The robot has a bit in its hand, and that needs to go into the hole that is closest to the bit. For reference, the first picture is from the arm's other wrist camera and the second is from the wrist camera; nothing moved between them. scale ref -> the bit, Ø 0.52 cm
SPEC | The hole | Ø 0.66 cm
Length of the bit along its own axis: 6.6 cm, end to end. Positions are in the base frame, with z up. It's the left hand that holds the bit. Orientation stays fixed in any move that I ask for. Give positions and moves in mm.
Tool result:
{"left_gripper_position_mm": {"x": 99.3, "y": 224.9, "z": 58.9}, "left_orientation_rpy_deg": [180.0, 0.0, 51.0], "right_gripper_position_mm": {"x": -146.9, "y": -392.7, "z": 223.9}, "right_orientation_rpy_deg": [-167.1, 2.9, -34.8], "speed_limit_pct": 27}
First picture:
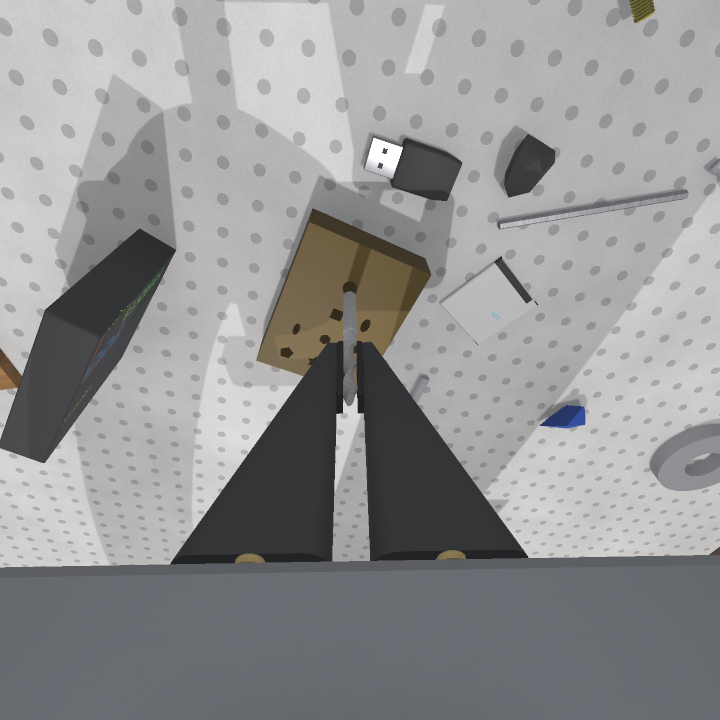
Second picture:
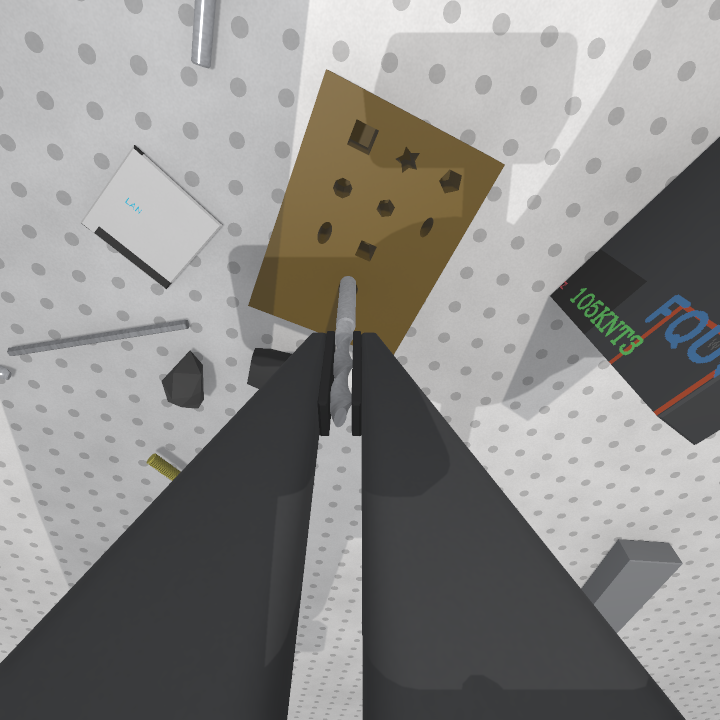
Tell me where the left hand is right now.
{"x": 99.3, "y": 224.9, "z": 58.9}
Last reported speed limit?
27%
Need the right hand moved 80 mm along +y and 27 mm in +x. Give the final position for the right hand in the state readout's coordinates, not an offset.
{"x": -119.9, "y": -312.7, "z": 223.9}
